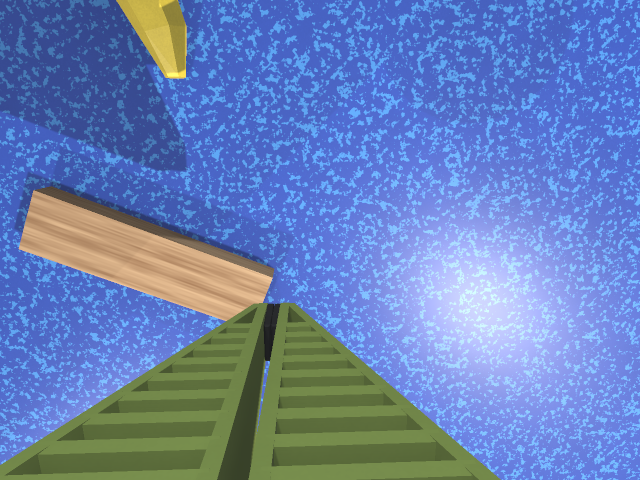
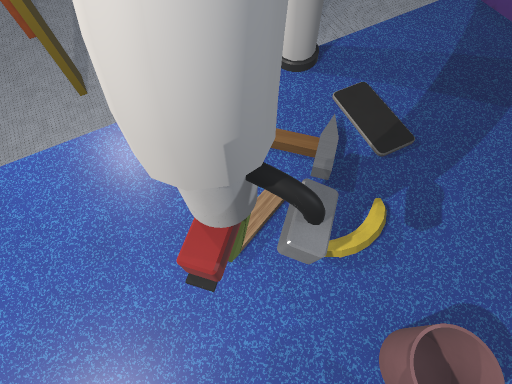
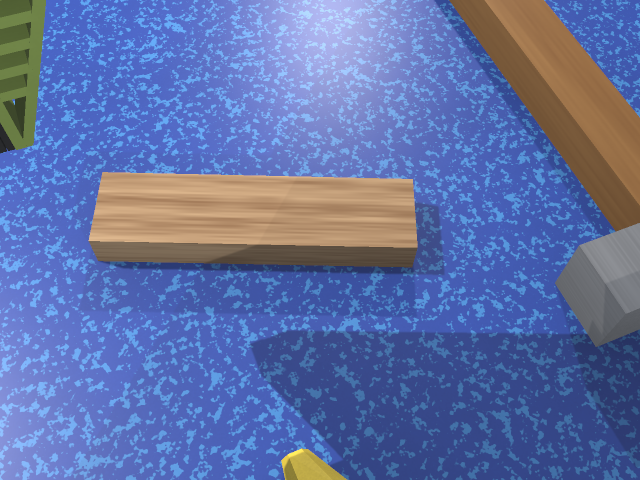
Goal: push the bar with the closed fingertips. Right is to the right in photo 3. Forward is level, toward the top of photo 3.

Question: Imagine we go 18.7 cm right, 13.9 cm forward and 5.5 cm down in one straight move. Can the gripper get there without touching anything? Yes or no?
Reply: Yes
